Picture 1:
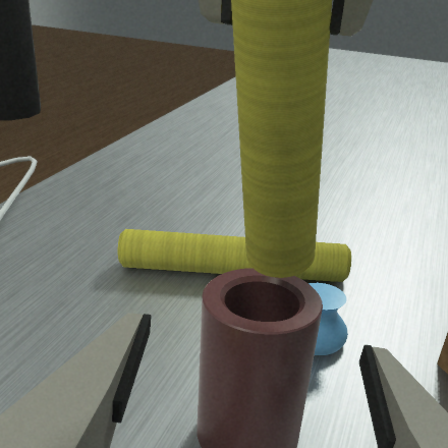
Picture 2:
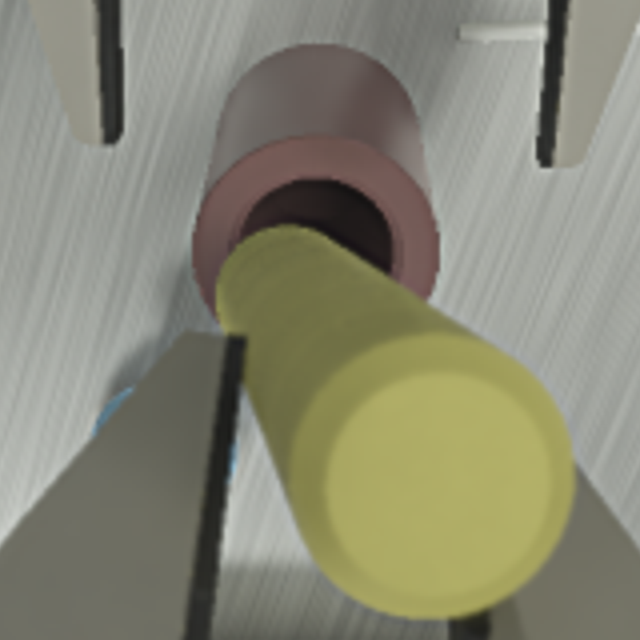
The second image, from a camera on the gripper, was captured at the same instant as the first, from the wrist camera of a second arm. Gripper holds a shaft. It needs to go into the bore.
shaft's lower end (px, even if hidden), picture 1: (280, 258)
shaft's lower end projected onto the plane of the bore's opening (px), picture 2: (287, 262)

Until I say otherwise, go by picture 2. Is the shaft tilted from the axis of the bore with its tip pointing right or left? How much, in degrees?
left, 5.8°

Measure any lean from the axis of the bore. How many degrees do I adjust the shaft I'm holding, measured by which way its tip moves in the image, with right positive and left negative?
5.8°
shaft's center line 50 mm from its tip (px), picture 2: (334, 355)
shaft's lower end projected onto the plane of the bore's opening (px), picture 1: (275, 296)
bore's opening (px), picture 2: (315, 255)
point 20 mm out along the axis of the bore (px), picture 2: (314, 316)
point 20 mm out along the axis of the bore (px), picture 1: (270, 227)
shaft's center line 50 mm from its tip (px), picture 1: (281, 65)

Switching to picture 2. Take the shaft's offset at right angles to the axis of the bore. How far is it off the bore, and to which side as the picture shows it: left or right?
3.5 mm to the left
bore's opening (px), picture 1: (262, 297)
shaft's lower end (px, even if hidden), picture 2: (285, 295)

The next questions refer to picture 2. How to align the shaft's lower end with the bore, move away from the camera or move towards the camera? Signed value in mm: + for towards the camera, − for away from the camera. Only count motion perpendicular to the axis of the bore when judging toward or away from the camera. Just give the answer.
+1.2

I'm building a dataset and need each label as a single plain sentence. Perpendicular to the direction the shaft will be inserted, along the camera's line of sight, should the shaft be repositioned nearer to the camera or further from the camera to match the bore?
It should be repositioned nearer to the camera.
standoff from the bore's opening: 11.2 mm

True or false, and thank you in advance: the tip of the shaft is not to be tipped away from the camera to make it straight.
True

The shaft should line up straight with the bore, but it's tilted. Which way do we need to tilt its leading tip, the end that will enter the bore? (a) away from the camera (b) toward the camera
b

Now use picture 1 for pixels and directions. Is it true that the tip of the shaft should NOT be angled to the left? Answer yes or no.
no

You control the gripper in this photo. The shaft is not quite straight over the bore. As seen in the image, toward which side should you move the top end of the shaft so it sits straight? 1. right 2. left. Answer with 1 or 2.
1
